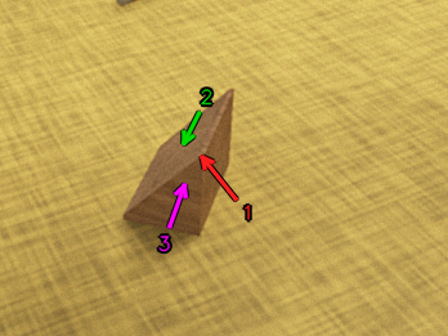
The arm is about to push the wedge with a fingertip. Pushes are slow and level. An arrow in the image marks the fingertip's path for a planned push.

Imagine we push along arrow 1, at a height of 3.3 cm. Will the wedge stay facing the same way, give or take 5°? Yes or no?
No
